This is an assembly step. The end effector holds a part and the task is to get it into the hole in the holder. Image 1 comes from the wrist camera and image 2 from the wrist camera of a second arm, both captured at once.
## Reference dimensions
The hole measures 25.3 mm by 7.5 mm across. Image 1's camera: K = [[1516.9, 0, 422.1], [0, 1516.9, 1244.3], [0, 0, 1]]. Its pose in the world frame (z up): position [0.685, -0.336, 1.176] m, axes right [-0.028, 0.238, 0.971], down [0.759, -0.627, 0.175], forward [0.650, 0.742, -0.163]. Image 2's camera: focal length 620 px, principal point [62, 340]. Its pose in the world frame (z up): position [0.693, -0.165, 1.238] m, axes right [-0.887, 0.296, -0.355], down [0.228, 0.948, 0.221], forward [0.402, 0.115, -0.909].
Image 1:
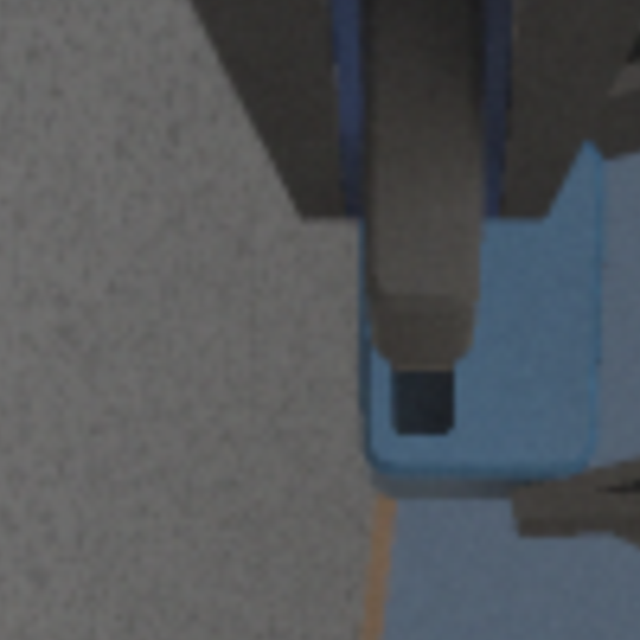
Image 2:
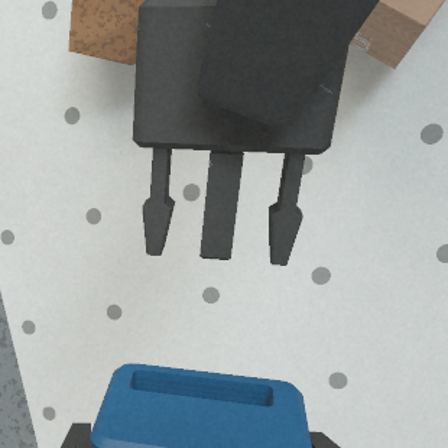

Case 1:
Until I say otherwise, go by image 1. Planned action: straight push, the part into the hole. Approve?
Yes. It's lined up and straight, so push it straight in.
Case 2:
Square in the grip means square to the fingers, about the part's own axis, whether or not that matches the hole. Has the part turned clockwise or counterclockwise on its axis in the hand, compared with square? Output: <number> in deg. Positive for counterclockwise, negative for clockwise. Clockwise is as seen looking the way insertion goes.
0
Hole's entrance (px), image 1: [422, 315]
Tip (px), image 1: [422, 247]
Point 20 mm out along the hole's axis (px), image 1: [422, 263]
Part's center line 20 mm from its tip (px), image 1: [422, 177]
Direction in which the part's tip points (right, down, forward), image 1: [0.00, -0.31, 0.95]
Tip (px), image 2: [215, 254]
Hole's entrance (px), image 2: [200, 387]
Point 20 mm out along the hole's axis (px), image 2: [212, 284]
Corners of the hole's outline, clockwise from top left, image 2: [134, 369], [272, 385], [274, 407], [128, 389]
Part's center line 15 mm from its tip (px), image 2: [226, 159]
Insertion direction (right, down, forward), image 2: [0.00, 0.89, 0.45]
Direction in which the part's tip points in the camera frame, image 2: [0.00, 0.89, 0.45]
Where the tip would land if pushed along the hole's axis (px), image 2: [200, 387]
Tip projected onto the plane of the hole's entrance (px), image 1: [422, 315]
